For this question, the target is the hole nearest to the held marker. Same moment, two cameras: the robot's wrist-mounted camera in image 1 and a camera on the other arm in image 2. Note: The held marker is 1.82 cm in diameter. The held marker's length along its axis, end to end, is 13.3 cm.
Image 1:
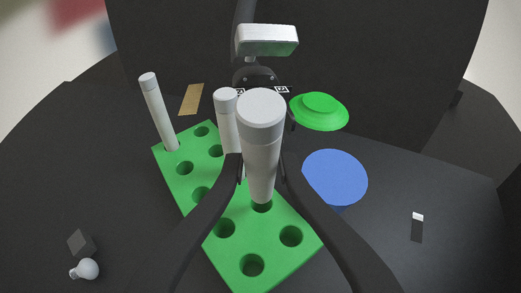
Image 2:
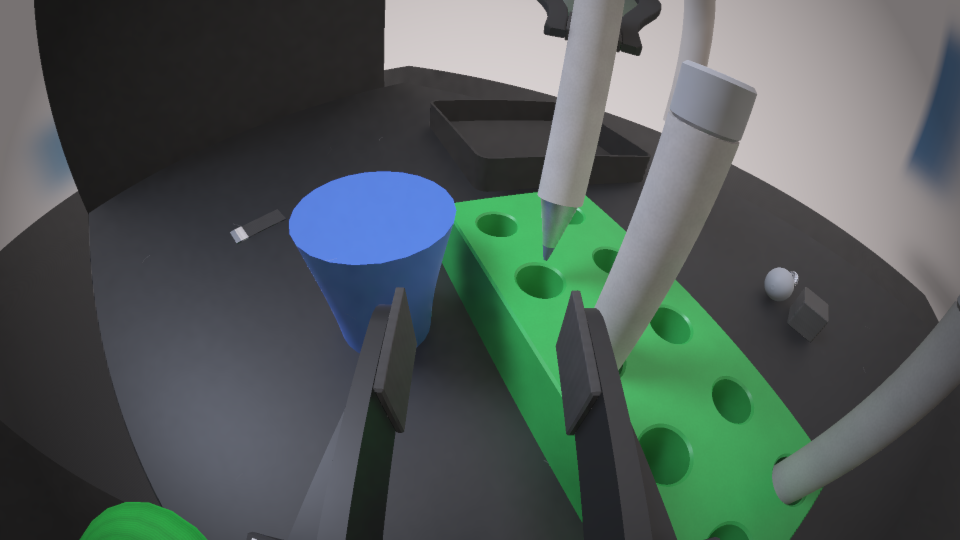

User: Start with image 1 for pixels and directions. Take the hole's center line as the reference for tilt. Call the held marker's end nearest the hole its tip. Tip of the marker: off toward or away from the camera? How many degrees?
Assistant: Away, 15°

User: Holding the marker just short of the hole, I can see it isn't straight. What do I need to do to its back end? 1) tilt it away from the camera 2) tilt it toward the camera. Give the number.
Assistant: 1

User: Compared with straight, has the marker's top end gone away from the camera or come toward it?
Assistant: Toward

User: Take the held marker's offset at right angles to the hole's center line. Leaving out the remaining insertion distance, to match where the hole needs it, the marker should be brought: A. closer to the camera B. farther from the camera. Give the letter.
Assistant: B

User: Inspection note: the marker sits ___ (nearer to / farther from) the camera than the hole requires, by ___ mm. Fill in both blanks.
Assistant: Nearer to, 2.7 mm

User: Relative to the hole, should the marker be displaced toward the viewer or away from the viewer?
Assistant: Away from the viewer
